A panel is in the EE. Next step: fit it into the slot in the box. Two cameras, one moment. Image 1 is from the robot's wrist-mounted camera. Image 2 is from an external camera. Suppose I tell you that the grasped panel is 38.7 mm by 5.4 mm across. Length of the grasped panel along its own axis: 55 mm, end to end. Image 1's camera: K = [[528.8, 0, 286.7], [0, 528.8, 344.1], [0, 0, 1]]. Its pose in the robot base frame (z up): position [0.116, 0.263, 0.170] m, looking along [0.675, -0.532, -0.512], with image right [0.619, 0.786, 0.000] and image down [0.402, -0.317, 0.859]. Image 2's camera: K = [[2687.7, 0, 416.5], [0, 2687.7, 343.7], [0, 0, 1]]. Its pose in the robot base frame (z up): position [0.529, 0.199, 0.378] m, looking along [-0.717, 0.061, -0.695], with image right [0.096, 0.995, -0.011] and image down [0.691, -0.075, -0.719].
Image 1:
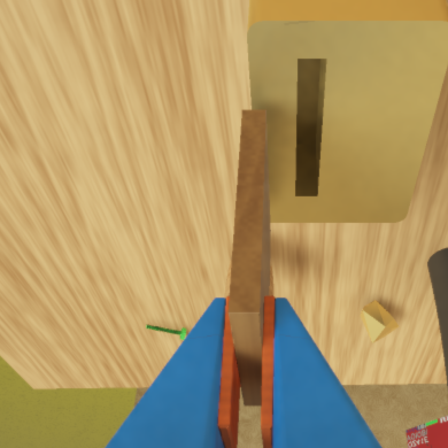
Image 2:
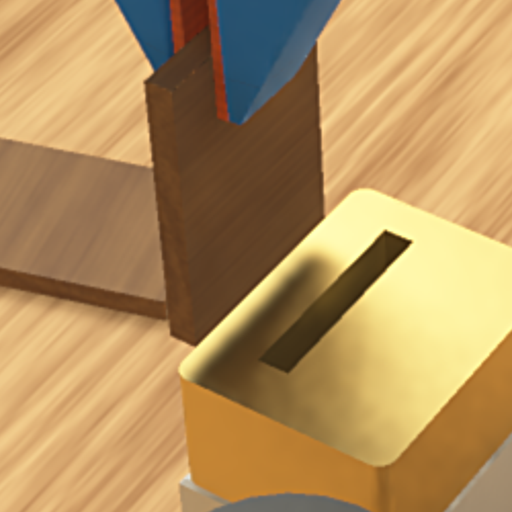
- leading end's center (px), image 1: [258, 177]
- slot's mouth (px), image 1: [309, 136]
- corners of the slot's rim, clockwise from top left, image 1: [297, 58], [326, 58], [317, 196], [295, 196]
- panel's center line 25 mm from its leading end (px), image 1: [255, 252]
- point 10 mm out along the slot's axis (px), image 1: [309, 164]
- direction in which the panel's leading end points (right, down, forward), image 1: [0.00, -0.86, 0.51]
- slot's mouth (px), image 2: [337, 299]
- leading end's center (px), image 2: [249, 277]
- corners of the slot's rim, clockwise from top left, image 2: [385, 229], [414, 241], [288, 373], [257, 360]
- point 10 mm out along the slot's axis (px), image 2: [336, 256]
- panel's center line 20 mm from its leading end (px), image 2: [243, 189]
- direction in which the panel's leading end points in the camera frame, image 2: [0.01, 0.72, 0.69]
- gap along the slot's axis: 5 mm
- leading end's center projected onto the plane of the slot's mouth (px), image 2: [251, 299]
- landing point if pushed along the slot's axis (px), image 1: [258, 162]
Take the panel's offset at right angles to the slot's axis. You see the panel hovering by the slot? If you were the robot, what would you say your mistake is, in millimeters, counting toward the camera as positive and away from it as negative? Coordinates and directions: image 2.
-1 mm
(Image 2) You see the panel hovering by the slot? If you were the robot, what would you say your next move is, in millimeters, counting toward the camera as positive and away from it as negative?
+1 mm
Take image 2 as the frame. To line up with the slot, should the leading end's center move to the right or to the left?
right
